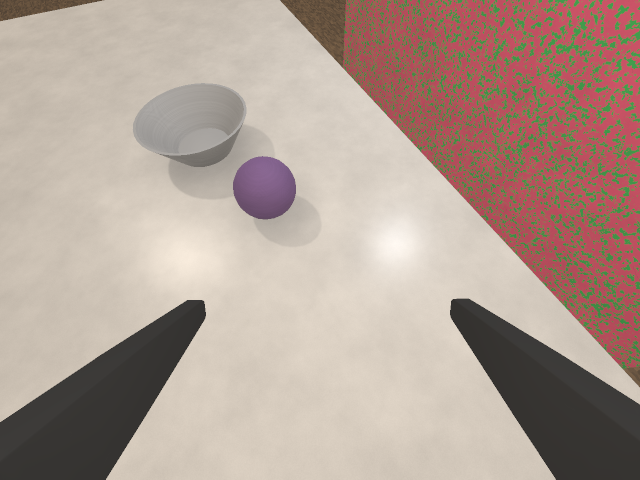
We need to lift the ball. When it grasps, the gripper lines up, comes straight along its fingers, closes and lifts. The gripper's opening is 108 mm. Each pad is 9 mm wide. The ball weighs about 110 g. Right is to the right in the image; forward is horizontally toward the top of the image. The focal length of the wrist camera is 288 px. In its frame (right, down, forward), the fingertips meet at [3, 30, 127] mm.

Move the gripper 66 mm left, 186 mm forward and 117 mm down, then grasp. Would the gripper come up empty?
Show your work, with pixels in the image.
Open fingertips: [218, 178] and [314, 177]
Their height above the table: 44 mm
Way in: clear.
The fingers overlap it by 33 mm from their tips.
Width at the pads: 66 mm
Once gripped, the pads press on it about 15° from head-on.
Weight: about 110 g
Center of mass: [265, 188]
The pads can hold that.
Answer: No

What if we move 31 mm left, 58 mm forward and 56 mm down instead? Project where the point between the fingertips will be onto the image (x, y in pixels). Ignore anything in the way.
[282, 251]

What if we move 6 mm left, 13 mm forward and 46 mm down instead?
[316, 309]

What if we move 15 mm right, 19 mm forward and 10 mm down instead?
[356, 276]

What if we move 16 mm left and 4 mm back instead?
[290, 316]

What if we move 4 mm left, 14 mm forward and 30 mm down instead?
[319, 299]

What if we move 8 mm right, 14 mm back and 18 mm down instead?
[343, 349]

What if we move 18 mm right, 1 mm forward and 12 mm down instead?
[365, 312]

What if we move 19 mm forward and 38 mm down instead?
[326, 296]
